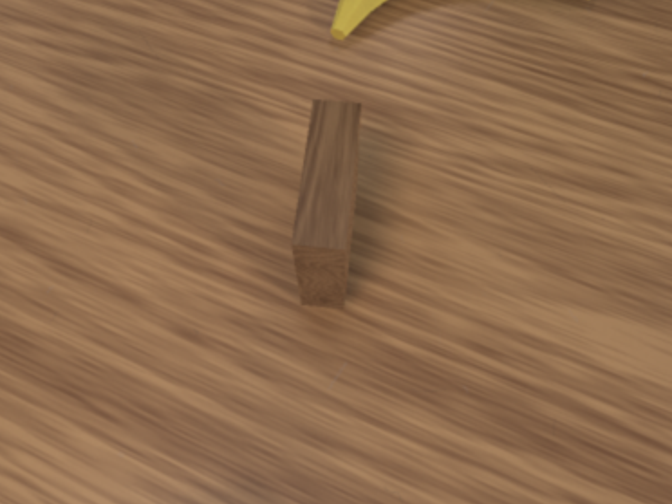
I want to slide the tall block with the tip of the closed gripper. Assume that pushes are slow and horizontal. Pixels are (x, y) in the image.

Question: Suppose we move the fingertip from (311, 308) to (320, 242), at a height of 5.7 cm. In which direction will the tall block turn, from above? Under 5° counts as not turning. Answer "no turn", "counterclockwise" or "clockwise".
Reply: no turn
